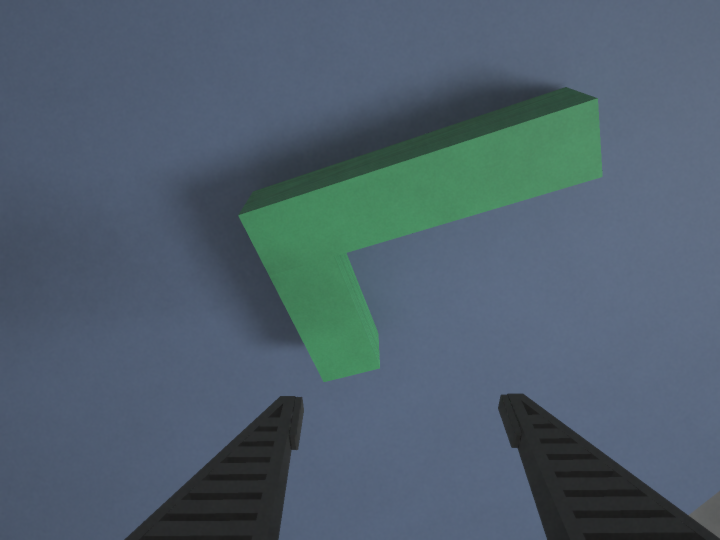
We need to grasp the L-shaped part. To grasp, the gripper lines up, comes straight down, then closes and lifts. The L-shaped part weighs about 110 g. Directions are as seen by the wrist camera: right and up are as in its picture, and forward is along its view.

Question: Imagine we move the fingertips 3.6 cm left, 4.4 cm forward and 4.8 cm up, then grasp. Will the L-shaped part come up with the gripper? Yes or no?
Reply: Yes

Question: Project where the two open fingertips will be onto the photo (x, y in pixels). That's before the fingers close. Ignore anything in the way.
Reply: [230, 254] and [377, 252]

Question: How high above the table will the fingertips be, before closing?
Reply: 1.0 cm
